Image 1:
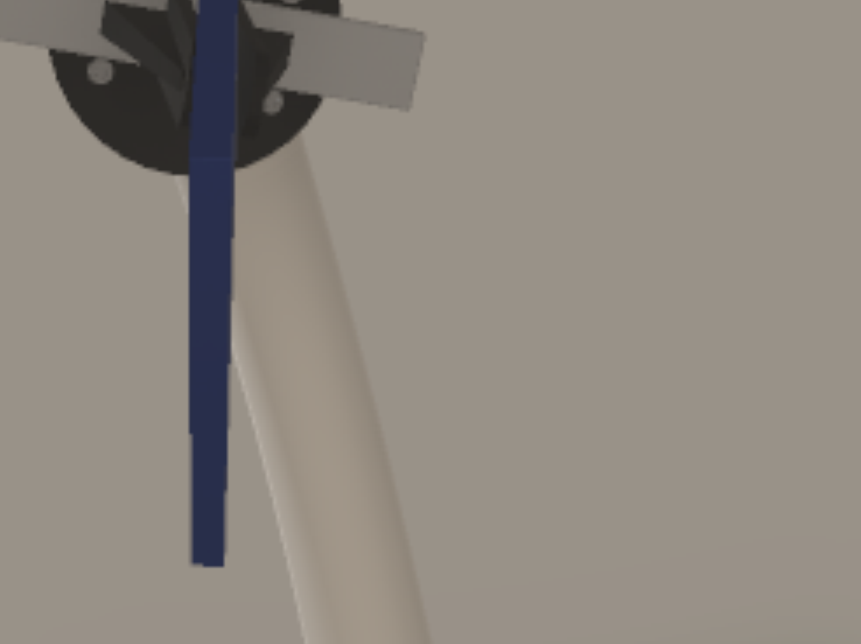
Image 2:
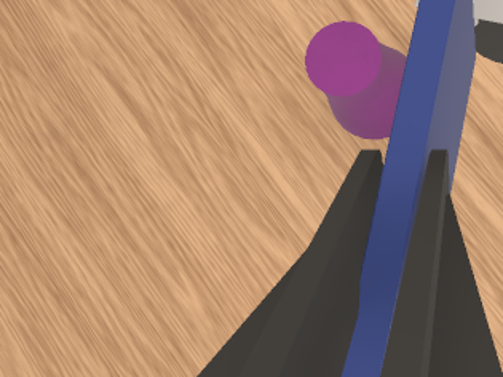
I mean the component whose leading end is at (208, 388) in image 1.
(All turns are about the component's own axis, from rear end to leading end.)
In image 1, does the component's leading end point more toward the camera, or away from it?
toward

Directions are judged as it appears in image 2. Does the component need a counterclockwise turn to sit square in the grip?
yes

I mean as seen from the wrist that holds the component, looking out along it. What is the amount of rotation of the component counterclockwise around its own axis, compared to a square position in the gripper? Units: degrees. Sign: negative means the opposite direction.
-10
